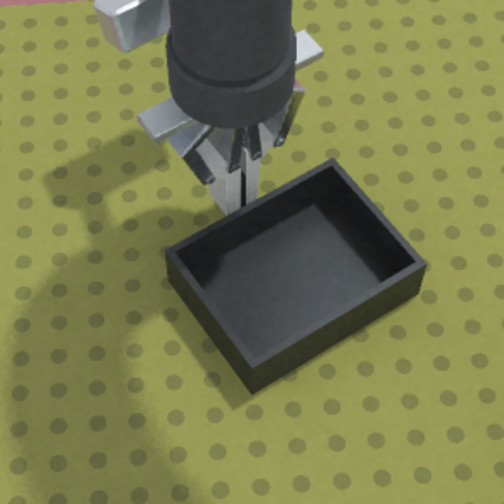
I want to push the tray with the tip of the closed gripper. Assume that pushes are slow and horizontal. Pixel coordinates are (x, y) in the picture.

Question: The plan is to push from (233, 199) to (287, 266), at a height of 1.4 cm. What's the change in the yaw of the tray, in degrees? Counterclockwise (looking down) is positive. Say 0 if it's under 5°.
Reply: 0

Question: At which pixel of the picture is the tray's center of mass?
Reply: (293, 276)

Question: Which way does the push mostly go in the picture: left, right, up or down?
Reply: down
